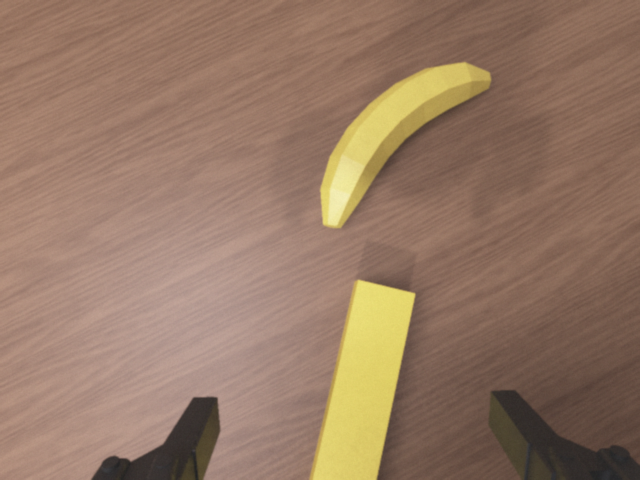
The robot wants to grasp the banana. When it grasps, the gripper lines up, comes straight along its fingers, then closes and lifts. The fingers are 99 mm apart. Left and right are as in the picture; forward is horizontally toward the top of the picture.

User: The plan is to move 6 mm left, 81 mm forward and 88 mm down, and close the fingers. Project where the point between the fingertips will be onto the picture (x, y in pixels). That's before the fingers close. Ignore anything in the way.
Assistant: (331, 229)

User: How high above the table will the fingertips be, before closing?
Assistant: 7 mm

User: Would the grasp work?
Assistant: No.

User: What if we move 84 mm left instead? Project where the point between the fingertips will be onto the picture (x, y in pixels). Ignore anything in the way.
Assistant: (127, 410)

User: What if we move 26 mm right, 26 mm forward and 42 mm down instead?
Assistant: (401, 328)

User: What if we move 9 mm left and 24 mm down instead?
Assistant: (328, 394)
